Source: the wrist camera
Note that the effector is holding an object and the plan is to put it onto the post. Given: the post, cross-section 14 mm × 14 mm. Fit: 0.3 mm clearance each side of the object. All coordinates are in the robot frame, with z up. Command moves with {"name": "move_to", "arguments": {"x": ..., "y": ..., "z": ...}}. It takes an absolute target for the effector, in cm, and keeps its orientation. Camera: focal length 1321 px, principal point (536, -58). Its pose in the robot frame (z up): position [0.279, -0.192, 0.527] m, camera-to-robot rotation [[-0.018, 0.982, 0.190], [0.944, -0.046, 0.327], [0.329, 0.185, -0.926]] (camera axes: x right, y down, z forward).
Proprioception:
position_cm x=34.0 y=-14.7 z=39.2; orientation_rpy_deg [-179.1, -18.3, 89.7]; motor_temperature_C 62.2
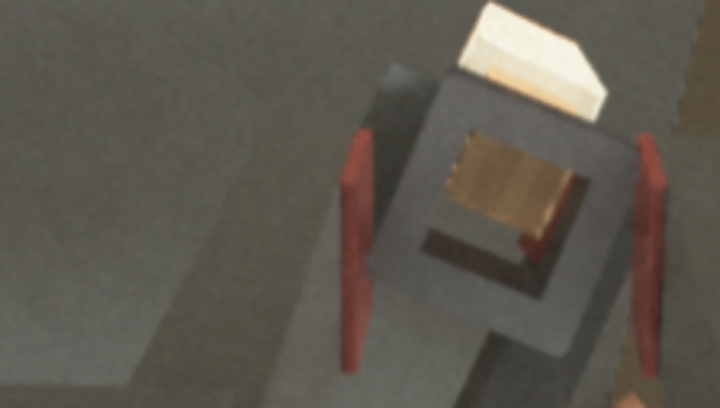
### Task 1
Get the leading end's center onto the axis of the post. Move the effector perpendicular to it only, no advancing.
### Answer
{"name": "move_to", "arguments": {"x": 33.7, "y": -14.6, "z": 39.2}}
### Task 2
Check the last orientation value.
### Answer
[-179.1, -18.3, 89.7]
